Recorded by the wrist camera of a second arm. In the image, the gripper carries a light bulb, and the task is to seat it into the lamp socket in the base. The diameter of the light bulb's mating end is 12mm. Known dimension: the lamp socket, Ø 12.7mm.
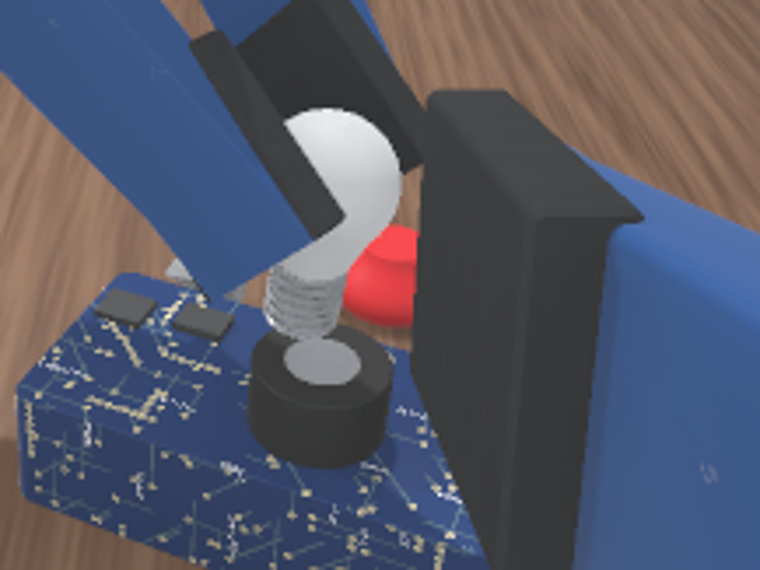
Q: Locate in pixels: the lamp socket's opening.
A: [322, 361]
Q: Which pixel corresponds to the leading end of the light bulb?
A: [300, 316]
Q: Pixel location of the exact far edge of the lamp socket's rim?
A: [324, 338]
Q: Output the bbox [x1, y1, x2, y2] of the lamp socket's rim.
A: [284, 338, 360, 385]
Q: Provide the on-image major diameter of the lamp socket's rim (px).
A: 76
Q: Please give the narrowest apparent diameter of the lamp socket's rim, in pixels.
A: 46
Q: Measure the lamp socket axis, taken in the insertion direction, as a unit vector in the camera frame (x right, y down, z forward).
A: [-0.02, 0.87, 0.49]
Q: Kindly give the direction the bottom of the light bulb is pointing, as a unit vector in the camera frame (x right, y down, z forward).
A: [-0.10, 0.84, 0.54]
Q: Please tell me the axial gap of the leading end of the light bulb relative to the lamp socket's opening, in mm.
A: 14.6
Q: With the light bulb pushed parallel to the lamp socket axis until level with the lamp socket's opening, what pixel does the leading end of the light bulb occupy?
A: [293, 388]
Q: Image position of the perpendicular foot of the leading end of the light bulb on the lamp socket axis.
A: [329, 289]
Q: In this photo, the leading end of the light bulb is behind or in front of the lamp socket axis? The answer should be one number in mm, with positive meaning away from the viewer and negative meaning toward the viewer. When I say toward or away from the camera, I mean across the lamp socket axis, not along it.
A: -8.1
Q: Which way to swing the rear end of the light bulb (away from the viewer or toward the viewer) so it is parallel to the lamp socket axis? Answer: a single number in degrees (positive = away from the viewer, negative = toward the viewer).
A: 3
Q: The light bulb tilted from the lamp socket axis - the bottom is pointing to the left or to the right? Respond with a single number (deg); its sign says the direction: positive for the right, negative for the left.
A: -5
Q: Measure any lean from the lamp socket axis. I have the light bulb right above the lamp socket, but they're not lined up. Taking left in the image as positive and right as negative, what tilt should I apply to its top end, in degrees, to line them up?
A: 5°
